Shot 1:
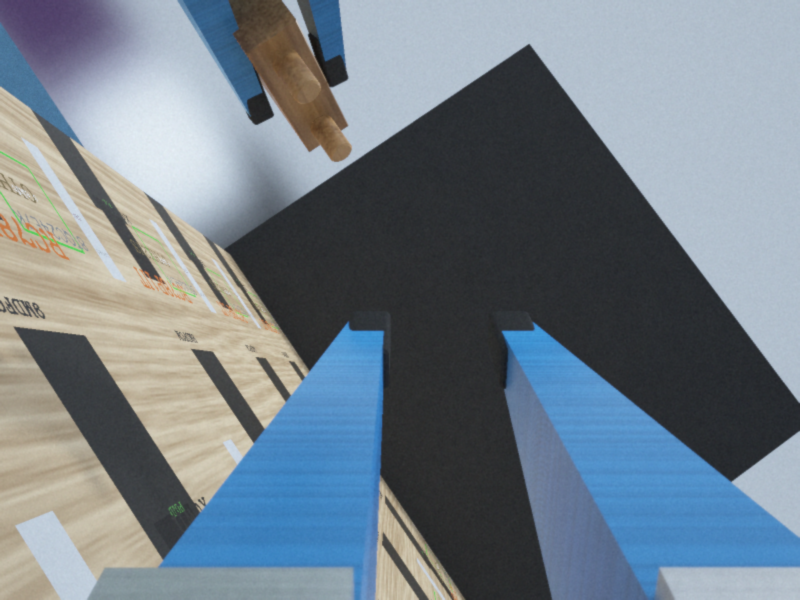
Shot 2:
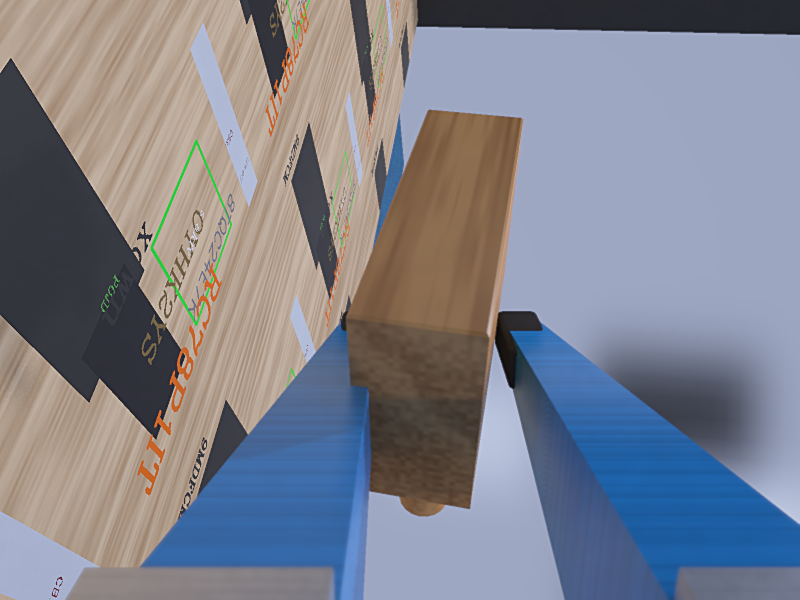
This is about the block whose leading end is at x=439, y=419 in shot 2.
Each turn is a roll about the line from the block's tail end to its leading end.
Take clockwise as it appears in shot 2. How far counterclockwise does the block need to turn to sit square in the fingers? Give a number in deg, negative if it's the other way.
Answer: +11.6
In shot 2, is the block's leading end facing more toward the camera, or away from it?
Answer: Away
